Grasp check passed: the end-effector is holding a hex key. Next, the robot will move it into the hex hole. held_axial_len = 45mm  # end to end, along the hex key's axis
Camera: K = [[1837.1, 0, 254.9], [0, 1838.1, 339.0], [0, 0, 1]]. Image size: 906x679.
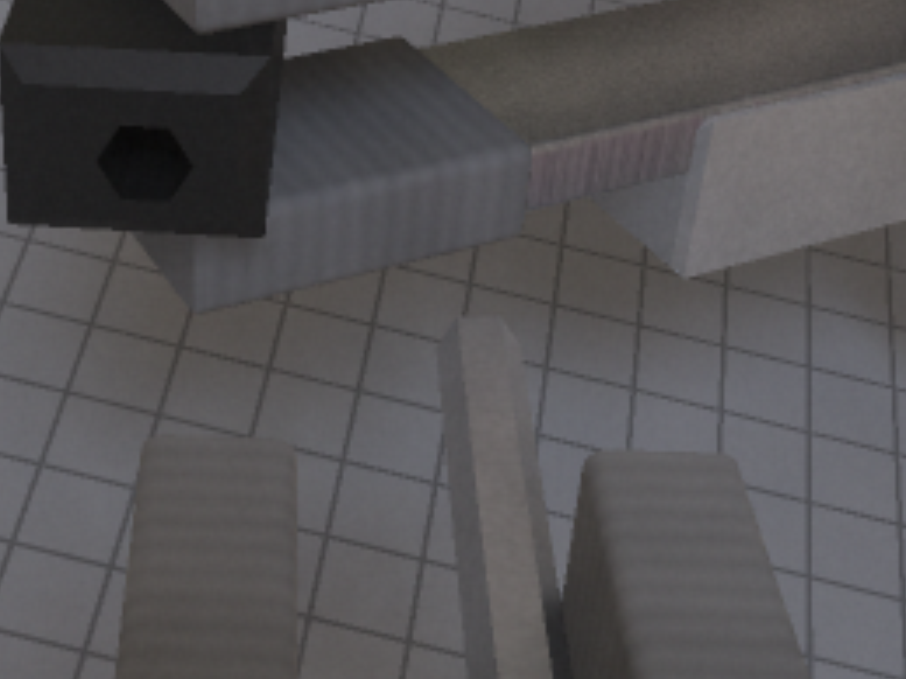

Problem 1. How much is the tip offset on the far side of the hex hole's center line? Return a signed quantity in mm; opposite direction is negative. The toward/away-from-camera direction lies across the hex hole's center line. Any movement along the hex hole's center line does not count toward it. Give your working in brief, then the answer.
Tip at (477, 343), hex hole at (144, 164)
Gap along the axis ≈ 2.2 mm
Pushed straight in, it lands at (476, 326)
Its miss has a component of 141.6 px away from the camera
Scale that way ≈ 10.81 px/mm
Offset = 141.6 / 10.81 = 13.1 mm
So: +13.1
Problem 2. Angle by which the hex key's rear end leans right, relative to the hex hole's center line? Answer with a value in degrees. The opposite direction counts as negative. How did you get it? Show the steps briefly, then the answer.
Tip at (477, 343)
30 mm back along its center line: (511, 612)
If it were straight, that would be at (494, 607)
The difference has a component of 17.5 px right
At about 15.26 px/mm, that's 17.5 / 15.26 = 1.1 mm
Its rear end leans asin(1.1 / 30) = 2° that way, so its tip points left
So: +2
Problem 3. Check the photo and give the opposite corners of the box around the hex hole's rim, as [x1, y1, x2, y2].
[98, 125, 190, 201]
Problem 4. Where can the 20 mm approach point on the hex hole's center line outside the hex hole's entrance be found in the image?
(112, 312)
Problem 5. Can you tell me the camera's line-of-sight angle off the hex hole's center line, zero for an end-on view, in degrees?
31
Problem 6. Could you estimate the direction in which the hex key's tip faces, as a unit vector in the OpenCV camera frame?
[0.02, -0.59, 0.81]
